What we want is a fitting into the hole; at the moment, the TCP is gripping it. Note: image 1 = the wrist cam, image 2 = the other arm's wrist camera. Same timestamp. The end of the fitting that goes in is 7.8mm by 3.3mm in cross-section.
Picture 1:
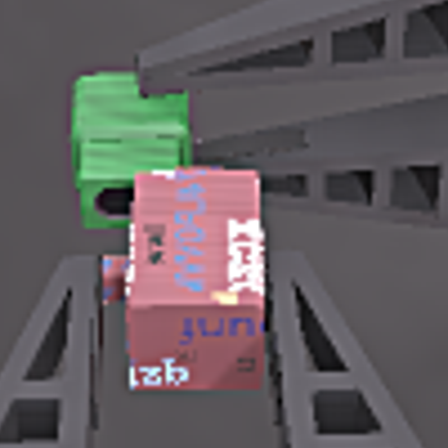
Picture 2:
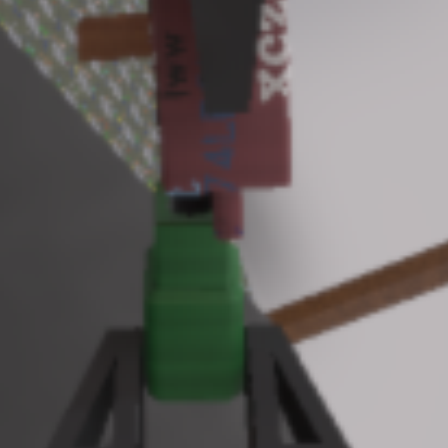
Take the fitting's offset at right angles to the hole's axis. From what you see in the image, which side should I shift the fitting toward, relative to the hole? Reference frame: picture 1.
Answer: The left
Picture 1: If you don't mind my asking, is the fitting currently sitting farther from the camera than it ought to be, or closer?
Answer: closer
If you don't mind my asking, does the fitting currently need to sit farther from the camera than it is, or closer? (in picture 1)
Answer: farther
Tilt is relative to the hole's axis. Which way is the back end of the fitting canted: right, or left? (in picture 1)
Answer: It's canted left.
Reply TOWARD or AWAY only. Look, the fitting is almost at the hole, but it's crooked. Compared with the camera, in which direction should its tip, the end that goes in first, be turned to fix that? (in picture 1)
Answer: AWAY
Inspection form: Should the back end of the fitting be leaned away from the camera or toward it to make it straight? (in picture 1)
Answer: The back end should be leaned 2° toward the camera.
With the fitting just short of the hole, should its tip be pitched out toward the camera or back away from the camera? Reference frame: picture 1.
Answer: Back away from the camera
